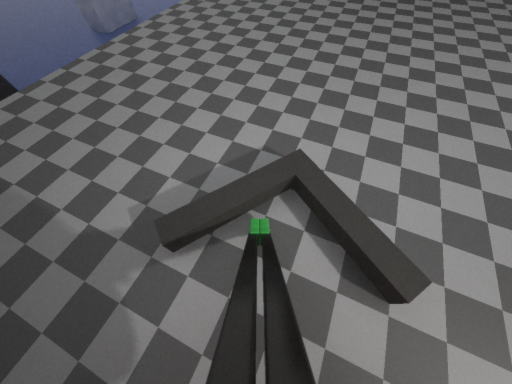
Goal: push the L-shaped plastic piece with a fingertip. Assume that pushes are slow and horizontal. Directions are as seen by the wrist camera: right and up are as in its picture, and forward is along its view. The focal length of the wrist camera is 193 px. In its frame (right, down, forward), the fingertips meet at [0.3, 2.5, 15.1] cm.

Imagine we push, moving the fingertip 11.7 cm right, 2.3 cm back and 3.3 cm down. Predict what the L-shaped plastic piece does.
It slides, and turns counterclockwise by about 15° (seen from above).
